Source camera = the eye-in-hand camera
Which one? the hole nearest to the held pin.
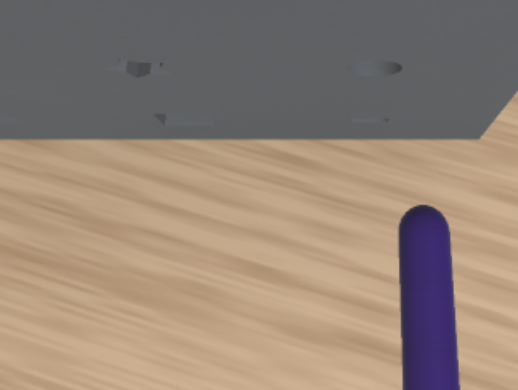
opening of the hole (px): (374,68)
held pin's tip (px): (422,205)
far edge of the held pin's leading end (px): (422,206)
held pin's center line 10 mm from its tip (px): (428,322)
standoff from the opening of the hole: 12.4 mm
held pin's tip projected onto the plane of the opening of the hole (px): (416,80)
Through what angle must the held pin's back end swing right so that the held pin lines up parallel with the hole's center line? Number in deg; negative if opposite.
0.0
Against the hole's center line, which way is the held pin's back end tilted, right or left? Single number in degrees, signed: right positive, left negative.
0.0
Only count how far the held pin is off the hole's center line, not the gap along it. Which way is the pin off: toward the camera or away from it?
Away from the camera, 4.9 mm.
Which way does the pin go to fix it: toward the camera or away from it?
Toward the camera, 4.9 mm.
